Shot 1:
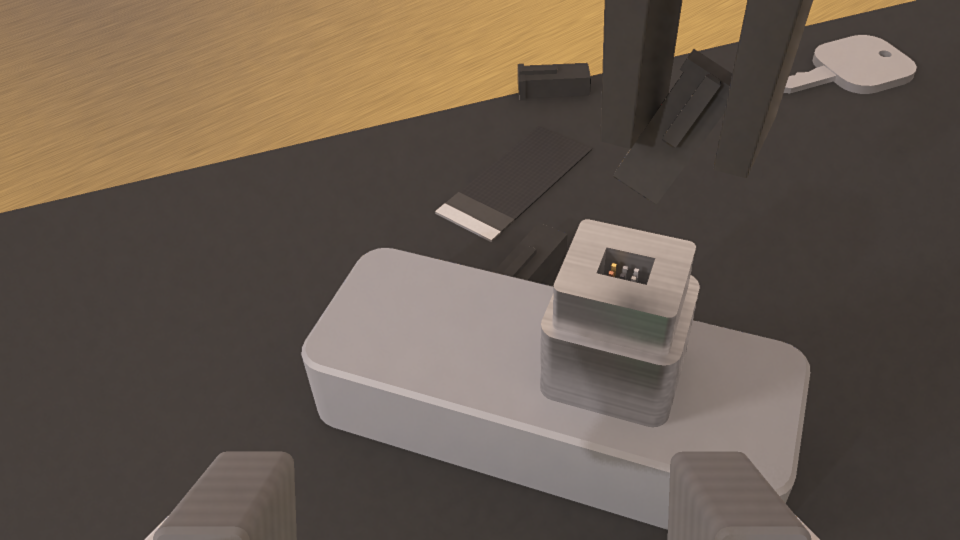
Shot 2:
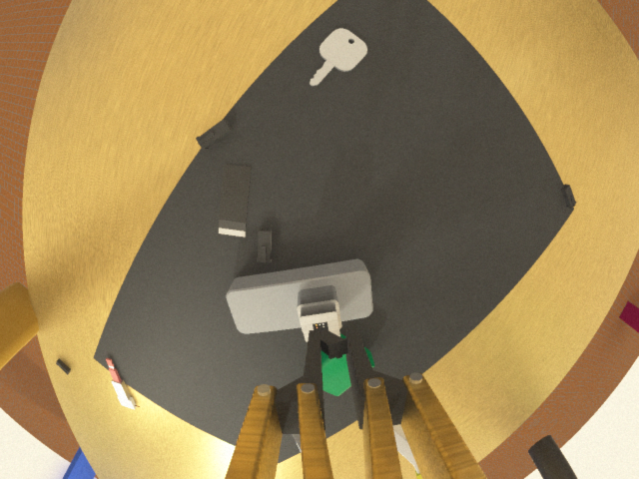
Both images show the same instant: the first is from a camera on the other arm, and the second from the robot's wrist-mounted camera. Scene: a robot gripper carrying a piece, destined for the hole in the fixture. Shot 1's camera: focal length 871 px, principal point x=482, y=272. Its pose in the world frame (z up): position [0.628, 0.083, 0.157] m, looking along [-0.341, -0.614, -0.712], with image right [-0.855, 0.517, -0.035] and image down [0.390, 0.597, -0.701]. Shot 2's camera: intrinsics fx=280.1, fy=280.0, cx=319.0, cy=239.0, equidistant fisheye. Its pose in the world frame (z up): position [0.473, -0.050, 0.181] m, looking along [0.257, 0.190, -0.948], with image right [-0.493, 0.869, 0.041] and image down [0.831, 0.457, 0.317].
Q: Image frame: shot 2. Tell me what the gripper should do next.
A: Swing the piece's rear end 22.2° to the left and 20.3° away from the viewer, pivoting on its tip. Turn it 3.6° anticlockwise, as seen from its rear end. Shift the piece 0.9 mm to the right and 4.5 mm away from the viewer. Then slide it straight in.
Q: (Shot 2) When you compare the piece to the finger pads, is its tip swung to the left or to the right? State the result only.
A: Left
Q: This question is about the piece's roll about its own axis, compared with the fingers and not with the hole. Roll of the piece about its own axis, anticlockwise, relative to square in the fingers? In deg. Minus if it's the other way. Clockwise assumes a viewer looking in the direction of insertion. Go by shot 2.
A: 6.7
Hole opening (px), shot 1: x=626, y=265
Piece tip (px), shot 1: x=637, y=184
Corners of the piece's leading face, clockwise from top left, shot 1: x=620, y=163, x=662, y=191, x=655, y=205, x=611, y=176
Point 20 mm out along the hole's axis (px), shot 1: x=636, y=175
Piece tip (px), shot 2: x=319, y=336
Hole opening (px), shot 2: x=320, y=327
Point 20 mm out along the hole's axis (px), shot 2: x=322, y=349
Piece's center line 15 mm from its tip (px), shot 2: x=332, y=344
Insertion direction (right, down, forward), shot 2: [-0.04, -0.32, 0.95]
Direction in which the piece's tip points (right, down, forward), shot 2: [-0.39, 0.05, 0.92]
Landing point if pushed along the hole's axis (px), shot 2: x=318, y=321
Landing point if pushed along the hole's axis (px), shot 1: x=630, y=247
